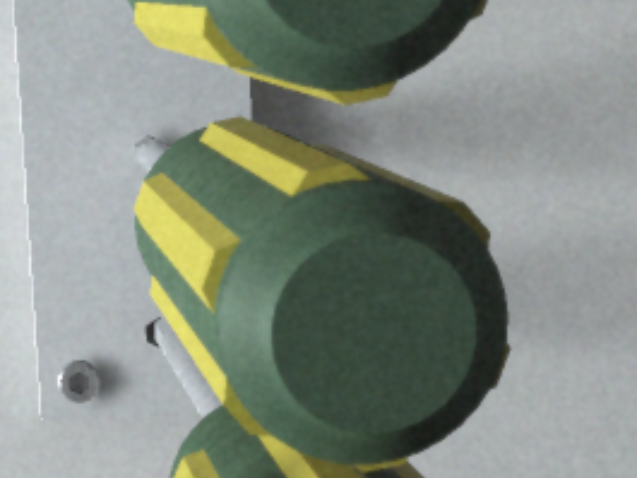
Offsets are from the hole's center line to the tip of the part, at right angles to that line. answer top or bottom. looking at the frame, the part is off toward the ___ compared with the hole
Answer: top
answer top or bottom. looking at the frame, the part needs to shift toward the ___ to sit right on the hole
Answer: bottom
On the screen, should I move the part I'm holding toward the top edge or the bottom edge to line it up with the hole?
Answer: bottom
